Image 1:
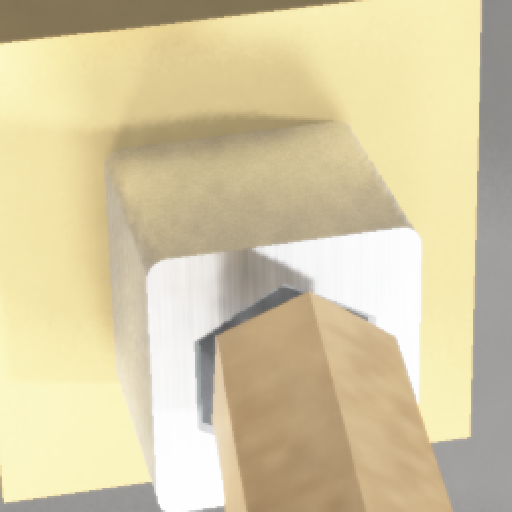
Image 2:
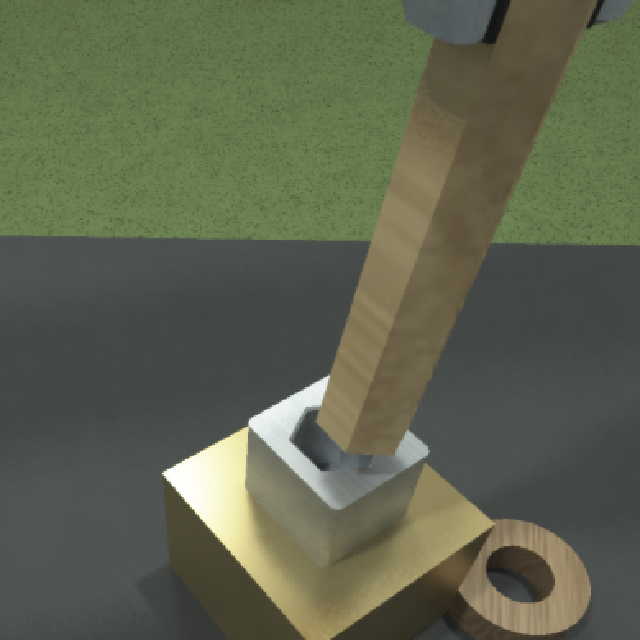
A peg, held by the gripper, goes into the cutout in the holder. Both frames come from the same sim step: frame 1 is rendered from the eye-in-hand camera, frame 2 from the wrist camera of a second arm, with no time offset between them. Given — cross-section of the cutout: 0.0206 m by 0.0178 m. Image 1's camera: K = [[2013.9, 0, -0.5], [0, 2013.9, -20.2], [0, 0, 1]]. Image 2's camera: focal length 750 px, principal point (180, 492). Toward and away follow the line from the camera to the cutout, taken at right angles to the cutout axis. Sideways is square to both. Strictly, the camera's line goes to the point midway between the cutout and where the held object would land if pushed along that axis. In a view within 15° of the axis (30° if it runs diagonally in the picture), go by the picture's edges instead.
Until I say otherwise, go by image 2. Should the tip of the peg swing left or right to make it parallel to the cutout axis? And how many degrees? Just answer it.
Right, 5°
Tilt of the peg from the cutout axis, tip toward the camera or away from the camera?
Toward
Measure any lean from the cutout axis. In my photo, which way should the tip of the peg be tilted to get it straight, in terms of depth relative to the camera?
Away from the camera
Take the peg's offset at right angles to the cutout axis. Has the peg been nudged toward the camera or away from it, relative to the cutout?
Toward it
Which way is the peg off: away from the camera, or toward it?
toward
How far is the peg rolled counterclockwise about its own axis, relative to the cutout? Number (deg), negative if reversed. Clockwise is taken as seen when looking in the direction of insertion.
-4
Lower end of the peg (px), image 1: (303, 379)
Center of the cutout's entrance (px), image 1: (286, 373)
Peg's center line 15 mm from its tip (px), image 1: (325, 474)
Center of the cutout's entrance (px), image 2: (337, 436)
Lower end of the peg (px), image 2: (362, 424)
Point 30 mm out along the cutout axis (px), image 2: (359, 335)
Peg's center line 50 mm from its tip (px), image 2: (445, 204)
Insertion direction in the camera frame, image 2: [0.03, 0.59, 0.81]
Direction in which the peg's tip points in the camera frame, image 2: [-0.08, 0.64, 0.76]
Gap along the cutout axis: 8.9 mm
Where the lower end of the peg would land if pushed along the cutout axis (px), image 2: (355, 450)
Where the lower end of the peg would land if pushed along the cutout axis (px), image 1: (280, 329)
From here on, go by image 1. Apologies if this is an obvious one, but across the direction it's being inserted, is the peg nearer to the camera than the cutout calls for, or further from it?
nearer
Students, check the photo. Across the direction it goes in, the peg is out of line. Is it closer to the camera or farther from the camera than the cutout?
Closer
